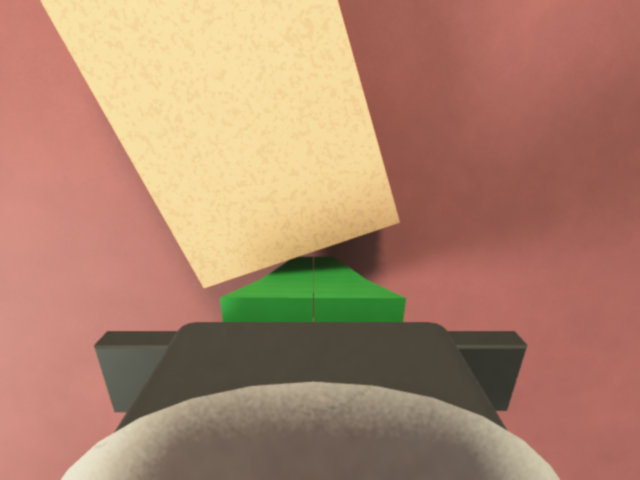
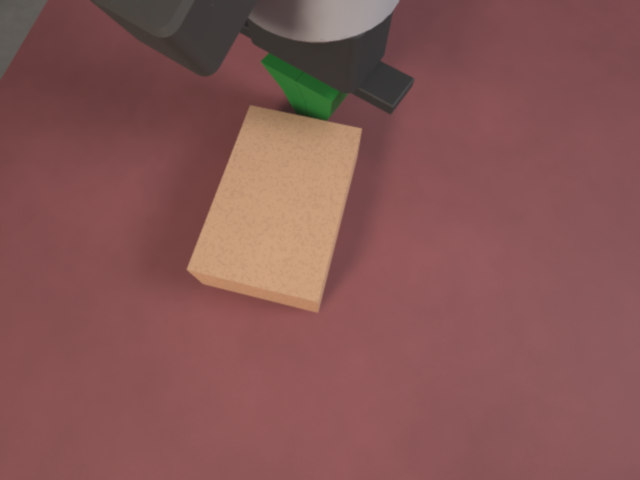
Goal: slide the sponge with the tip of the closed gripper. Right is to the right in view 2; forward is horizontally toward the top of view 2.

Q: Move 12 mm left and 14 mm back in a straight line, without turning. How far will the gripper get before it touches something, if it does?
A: About 4 mm
